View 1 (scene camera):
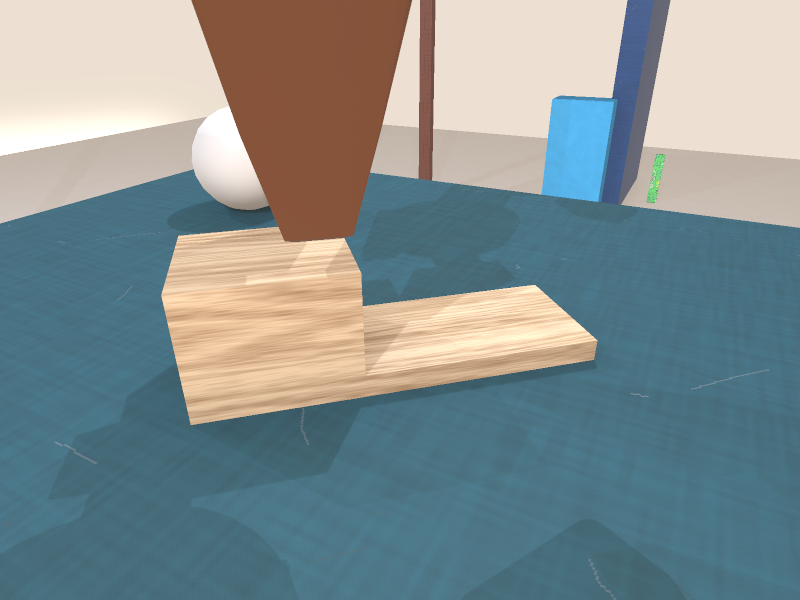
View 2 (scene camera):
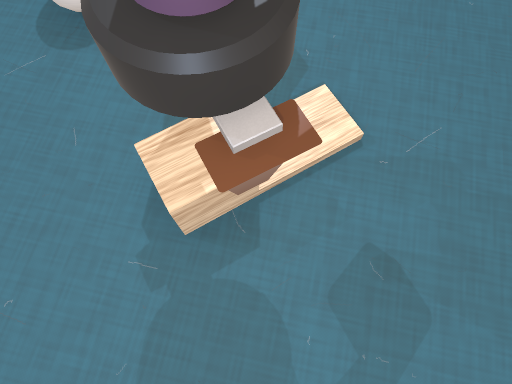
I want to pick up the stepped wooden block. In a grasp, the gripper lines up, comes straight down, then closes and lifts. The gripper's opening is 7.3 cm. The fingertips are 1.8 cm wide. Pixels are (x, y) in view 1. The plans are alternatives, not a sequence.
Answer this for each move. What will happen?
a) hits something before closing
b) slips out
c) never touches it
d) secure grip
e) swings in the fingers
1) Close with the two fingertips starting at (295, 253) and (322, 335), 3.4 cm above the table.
d
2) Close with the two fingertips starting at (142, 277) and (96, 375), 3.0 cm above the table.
c
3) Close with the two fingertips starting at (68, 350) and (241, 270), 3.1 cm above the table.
a
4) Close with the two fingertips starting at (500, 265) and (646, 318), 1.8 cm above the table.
c
